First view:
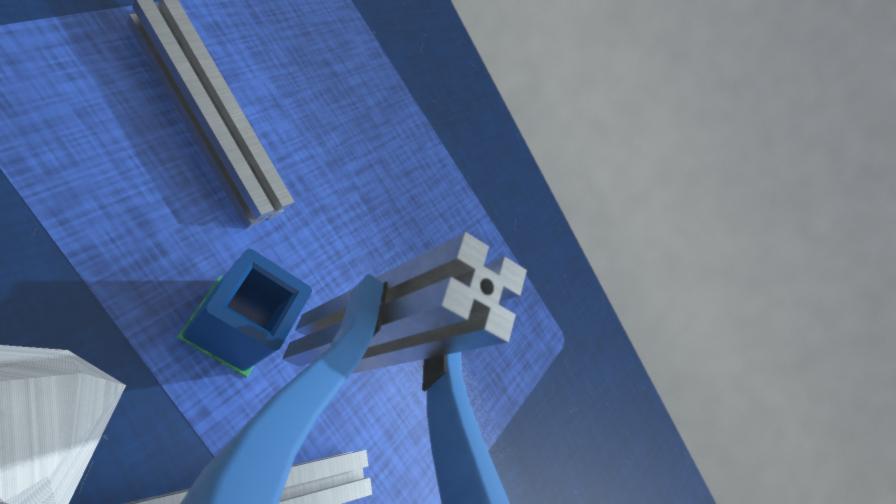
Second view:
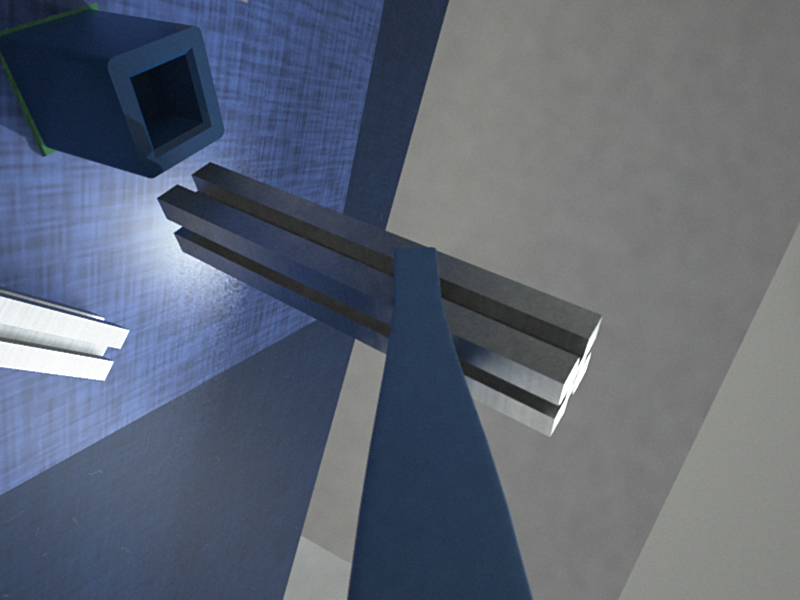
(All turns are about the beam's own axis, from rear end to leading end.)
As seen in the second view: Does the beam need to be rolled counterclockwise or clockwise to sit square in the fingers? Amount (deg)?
6 degrees clockwise

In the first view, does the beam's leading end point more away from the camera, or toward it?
Away

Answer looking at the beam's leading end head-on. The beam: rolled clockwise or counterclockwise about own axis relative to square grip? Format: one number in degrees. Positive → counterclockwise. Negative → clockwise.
-6

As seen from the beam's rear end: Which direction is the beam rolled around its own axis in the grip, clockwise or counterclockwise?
Counterclockwise
